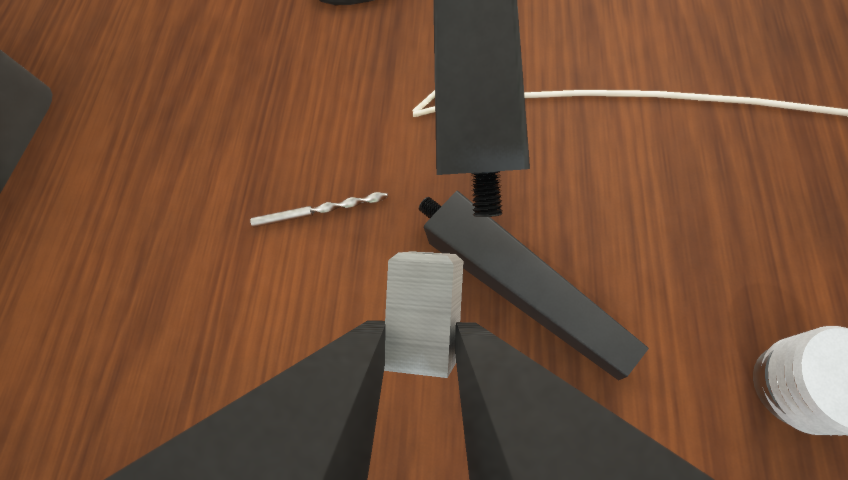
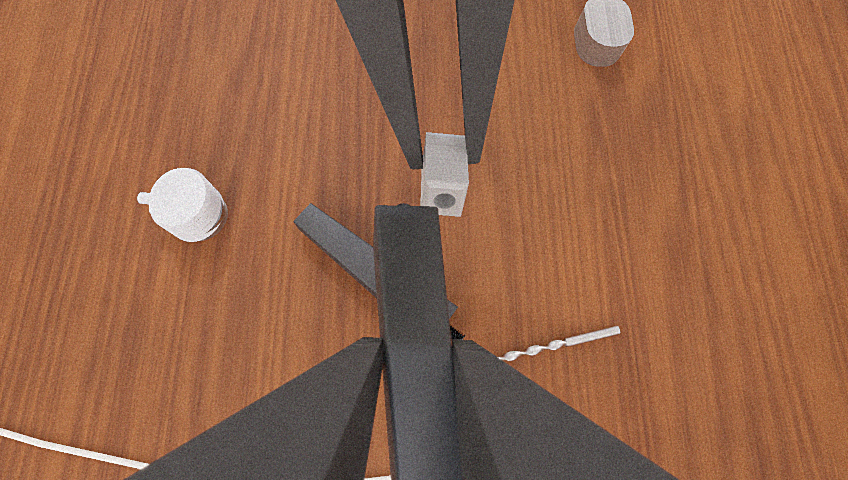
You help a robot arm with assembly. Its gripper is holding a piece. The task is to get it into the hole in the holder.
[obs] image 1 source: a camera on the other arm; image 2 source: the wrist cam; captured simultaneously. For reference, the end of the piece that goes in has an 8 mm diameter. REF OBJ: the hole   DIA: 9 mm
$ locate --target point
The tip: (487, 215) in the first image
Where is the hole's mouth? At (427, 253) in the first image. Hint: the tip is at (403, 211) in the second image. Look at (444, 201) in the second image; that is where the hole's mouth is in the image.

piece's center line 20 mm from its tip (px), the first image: (483, 136)
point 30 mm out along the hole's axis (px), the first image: (432, 145)
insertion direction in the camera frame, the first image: [-0.05, 1.00, 0.01]
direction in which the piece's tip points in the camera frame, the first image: [0.07, 0.98, 0.17]
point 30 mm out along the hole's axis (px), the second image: (445, 261)
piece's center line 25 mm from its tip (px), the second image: (407, 255)
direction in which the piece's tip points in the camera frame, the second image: [-0.09, -0.65, 0.76]
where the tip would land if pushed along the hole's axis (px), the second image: (404, 190)
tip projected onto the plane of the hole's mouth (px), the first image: (485, 257)
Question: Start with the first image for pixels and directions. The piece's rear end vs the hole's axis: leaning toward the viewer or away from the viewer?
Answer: toward
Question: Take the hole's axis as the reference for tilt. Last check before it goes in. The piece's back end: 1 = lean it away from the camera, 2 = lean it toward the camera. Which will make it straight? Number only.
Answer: 1
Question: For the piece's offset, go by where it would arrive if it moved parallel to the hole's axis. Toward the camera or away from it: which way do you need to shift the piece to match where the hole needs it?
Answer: Away
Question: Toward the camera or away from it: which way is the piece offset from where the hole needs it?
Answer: Toward
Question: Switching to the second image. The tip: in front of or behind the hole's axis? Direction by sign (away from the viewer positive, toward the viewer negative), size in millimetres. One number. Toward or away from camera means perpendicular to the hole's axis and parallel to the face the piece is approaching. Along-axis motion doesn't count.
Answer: -5.6
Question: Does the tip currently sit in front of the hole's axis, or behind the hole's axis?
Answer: in front
